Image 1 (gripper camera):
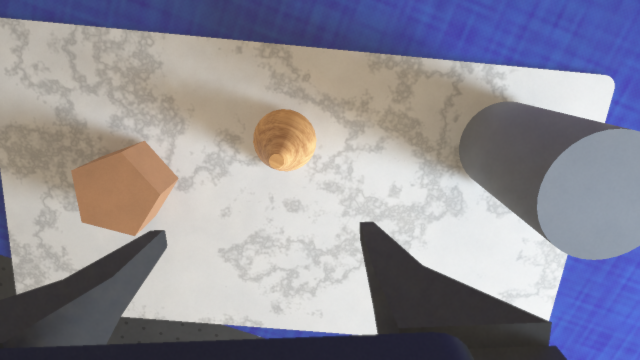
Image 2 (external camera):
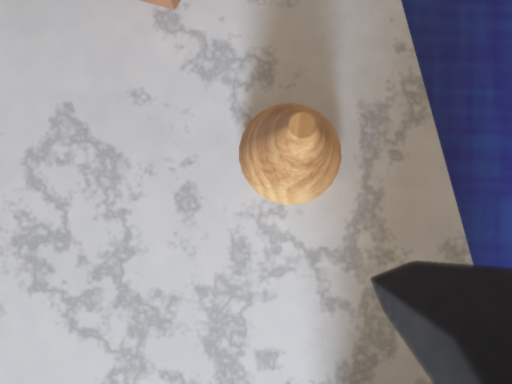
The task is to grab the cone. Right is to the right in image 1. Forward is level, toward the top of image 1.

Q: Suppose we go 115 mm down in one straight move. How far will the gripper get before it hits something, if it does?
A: All the way
